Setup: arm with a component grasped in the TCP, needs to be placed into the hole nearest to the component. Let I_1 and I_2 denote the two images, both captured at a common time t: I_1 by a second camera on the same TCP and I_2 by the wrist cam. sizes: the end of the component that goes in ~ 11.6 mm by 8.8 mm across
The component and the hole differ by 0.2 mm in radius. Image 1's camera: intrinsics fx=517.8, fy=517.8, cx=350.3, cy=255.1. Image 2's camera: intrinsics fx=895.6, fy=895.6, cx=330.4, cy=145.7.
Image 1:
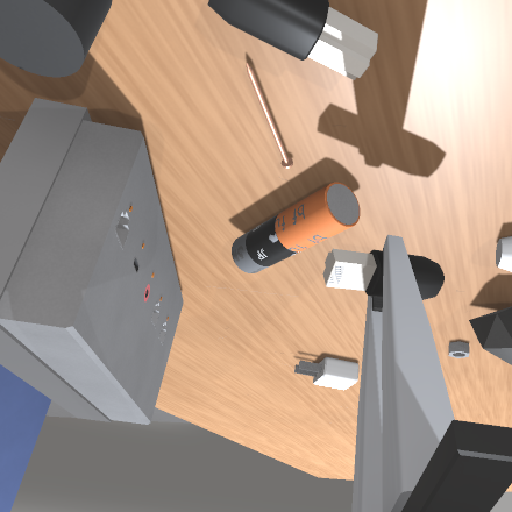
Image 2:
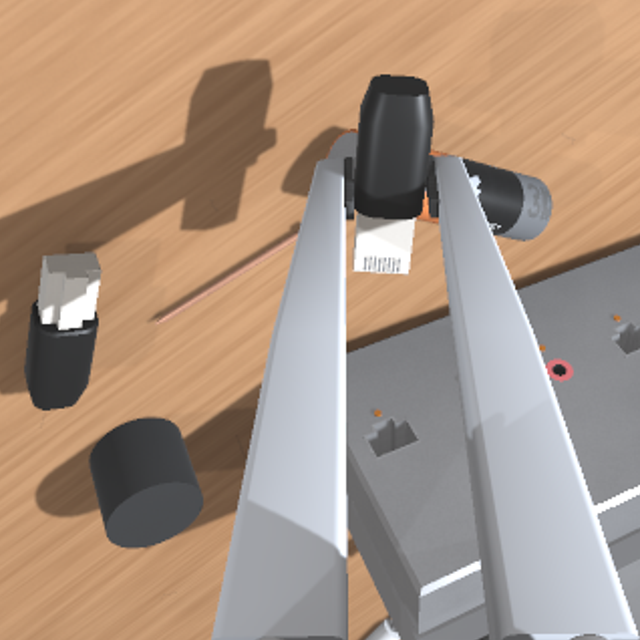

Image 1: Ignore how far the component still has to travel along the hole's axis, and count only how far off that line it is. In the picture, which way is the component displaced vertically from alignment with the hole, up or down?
Down
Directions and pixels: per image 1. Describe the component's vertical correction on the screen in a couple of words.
Move it up
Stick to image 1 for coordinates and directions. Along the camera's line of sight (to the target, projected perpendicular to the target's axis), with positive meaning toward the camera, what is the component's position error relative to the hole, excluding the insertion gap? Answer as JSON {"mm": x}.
{"mm": 5.3}
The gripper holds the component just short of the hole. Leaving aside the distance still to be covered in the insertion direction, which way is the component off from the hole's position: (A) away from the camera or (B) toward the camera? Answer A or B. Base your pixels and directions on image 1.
B
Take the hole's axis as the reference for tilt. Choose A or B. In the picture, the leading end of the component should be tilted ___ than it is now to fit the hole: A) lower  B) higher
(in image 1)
B
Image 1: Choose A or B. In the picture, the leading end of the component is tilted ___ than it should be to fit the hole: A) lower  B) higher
A
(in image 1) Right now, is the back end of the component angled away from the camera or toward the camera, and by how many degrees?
Away from the camera, 14 degrees
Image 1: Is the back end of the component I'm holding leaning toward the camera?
No.
